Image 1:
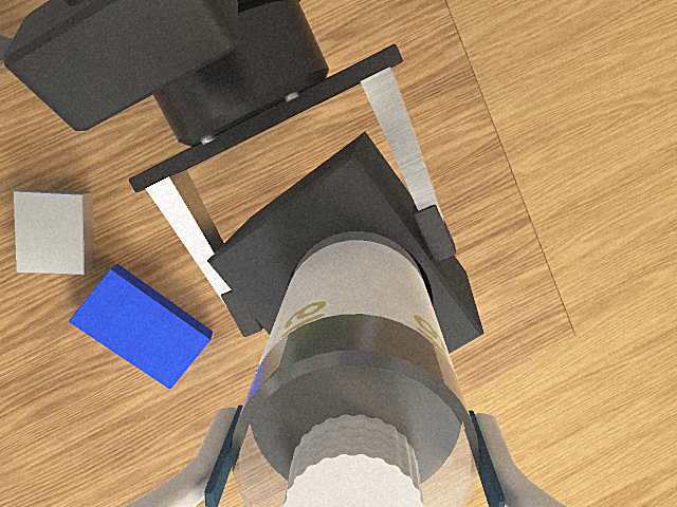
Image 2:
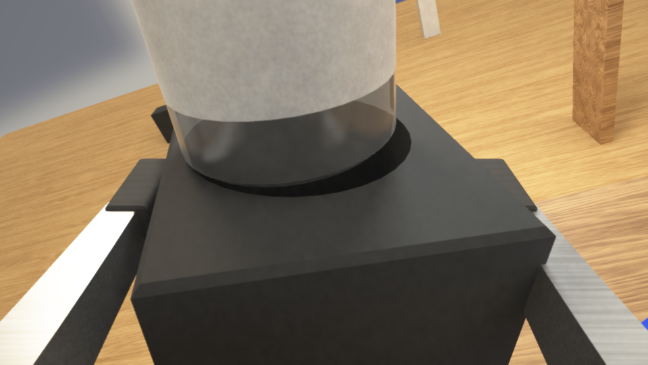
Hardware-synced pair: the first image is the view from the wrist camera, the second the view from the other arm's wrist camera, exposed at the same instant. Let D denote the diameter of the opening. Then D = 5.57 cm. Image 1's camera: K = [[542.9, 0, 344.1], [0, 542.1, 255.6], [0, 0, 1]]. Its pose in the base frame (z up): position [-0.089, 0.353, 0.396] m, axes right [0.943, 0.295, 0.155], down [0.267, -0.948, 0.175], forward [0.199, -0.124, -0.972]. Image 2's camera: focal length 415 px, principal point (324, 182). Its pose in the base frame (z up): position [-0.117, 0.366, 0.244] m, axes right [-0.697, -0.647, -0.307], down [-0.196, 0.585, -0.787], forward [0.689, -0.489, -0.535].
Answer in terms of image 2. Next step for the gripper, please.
Tilt the held container's tail end 6° to the right, pivoting on its leading end. Move the held container 4 mm away from the viewer. Then guide it straight in.
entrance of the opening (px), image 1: (358, 303)
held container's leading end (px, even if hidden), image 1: (357, 294)
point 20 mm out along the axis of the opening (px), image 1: (354, 327)
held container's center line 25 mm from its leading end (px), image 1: (356, 321)
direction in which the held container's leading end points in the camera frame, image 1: [0.03, -0.28, 0.96]
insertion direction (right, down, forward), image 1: [0.11, -0.33, 0.94]
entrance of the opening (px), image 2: (298, 134)
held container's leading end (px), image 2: (290, 133)
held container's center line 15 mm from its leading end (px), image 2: (280, 71)
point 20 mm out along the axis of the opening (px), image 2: (294, 53)
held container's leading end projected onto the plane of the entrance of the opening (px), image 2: (290, 142)
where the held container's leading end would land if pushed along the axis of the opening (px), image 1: (357, 292)
